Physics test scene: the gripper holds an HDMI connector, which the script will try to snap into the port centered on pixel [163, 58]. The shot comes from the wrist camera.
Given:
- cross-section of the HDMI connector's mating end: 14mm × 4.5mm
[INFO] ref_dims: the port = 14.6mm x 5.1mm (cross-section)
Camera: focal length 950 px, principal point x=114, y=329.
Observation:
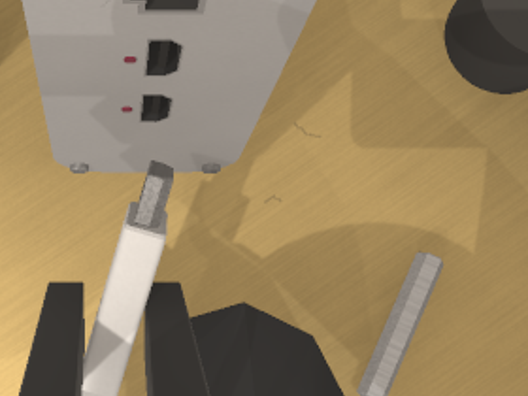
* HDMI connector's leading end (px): x=162, y=170
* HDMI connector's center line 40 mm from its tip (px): x=101, y=368
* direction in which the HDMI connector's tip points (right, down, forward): [0.27, -0.90, -0.35]
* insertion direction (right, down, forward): [0.00, -0.99, 0.10]
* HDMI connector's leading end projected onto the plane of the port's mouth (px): x=161, y=99
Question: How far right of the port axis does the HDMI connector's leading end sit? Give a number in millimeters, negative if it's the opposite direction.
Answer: -0.4
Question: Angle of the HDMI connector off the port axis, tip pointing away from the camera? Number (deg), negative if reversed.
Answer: -26
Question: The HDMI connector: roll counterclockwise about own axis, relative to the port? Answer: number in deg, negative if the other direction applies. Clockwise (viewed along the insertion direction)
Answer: 0
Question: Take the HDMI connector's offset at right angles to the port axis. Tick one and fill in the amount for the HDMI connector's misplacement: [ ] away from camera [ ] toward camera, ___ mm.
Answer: Away from camera, 19.0 mm
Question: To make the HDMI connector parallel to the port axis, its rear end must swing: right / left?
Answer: right
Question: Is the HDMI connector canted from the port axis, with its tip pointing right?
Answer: yes
